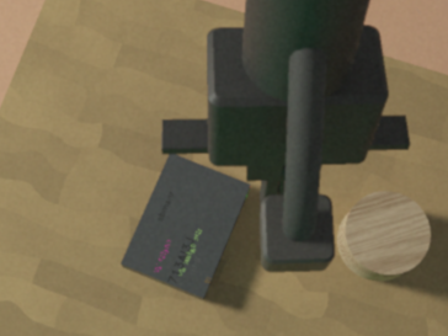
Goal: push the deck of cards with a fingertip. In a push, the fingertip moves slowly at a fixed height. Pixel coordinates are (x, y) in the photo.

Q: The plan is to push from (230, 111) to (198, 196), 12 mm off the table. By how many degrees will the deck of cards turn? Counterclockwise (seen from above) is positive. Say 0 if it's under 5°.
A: 0
